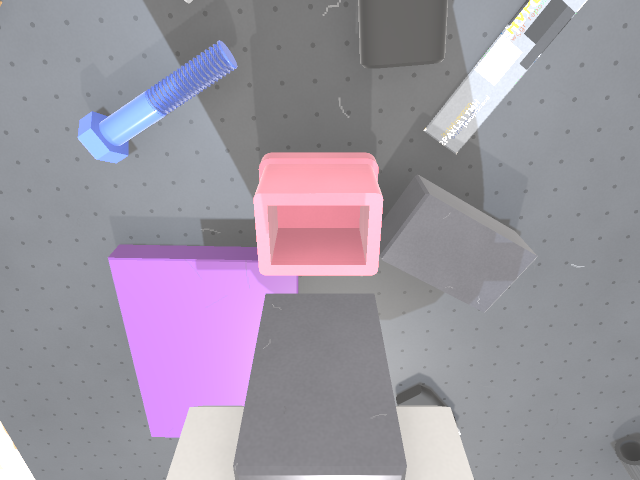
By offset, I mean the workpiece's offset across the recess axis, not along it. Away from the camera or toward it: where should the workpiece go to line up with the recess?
Toward it
